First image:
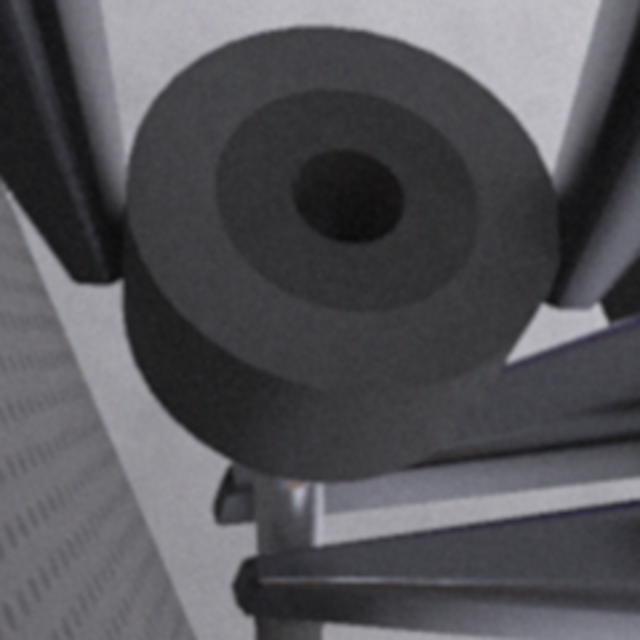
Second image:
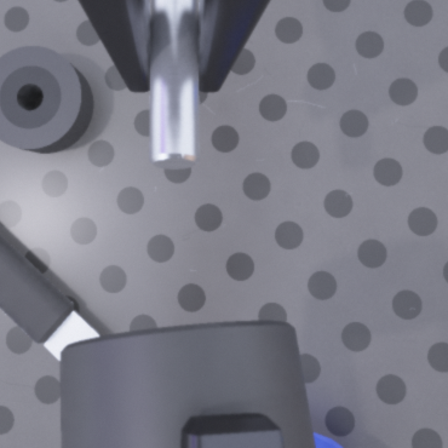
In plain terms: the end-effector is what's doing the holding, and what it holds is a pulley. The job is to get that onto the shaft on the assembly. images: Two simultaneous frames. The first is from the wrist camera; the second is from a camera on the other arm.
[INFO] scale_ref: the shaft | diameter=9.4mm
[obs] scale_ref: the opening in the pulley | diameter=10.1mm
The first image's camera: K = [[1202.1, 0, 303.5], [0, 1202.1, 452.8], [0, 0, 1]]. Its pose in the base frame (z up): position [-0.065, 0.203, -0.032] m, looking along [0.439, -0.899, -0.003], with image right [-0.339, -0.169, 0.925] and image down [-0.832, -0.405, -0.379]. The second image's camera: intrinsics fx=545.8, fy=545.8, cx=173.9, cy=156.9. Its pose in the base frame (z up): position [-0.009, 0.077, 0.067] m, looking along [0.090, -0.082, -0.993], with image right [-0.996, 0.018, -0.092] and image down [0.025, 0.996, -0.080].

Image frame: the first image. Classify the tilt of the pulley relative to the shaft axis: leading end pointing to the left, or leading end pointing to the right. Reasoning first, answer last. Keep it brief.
Leading end at x=312, y=312
10 mm back along its center line: x=329, y=257
If it were straight, that would be at x=314, y=251
The difference has a component of 15.3 px to the right
At about 10.62 px/mm, that's 15.3 / 10.62 = 1.4 mm
Its tail end leans asin(1.4 / 10) = 8° that way, so its leading end points to the left
Answer: left
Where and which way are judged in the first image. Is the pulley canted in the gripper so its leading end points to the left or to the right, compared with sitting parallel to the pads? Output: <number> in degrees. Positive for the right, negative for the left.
-8
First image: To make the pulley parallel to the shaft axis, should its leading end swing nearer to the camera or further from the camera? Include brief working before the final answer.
Leading end at x=312, y=312
10 mm back along its center line: x=329, y=257
If it were straight, that would be at x=314, y=251
The difference has a component of 5.1 px nearer to the camera
At about 8.55 px/mm, that's 5.1 / 8.55 = 0.6 mm
Its tail end leans asin(0.6 / 10) = 3° that way, so its leading end points further from the camera
Answer: nearer
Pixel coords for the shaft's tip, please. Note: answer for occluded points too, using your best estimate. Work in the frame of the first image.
x=288, y=453
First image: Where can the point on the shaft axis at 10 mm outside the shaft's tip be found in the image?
x=289, y=412
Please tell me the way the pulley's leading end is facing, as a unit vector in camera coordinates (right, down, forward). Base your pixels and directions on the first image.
[-0.15, 0.41, 0.90]
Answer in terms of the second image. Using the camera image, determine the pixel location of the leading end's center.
x=177, y=336
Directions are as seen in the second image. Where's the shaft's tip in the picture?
x=174, y=164
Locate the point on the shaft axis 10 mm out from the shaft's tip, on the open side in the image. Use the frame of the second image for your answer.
x=174, y=217
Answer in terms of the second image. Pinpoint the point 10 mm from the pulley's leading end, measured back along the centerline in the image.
x=184, y=402
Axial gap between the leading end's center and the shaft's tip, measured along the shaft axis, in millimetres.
30.4 mm
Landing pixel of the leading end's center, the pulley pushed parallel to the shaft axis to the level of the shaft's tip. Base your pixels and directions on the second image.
x=177, y=160
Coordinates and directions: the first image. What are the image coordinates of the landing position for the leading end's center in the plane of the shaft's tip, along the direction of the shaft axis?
x=308, y=453
